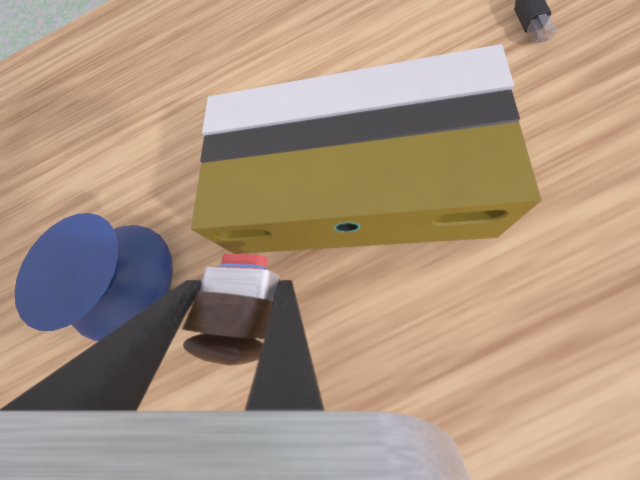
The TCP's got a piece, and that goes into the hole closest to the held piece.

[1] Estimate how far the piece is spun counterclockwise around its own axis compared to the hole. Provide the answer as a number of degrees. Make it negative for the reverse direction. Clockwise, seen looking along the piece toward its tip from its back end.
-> 8.4
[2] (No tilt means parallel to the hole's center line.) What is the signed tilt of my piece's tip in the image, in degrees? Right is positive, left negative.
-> 5.7°
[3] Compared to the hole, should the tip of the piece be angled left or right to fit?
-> Left.
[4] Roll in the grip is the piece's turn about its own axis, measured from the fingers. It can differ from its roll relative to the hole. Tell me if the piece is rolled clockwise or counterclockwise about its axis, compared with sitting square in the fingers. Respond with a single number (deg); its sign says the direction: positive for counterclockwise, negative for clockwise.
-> 20.0
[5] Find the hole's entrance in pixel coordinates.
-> (242, 235)
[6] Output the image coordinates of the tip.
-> (245, 256)
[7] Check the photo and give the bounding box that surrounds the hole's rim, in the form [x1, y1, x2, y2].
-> [215, 229, 269, 240]
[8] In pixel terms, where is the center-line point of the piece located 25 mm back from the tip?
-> (235, 304)
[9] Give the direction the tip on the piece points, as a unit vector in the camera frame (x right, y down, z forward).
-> [0.11, -0.95, 0.30]
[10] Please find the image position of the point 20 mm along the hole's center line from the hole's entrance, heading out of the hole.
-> (238, 271)
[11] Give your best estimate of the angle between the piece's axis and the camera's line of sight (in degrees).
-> 78.0
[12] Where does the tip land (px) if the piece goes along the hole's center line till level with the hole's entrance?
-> (246, 236)
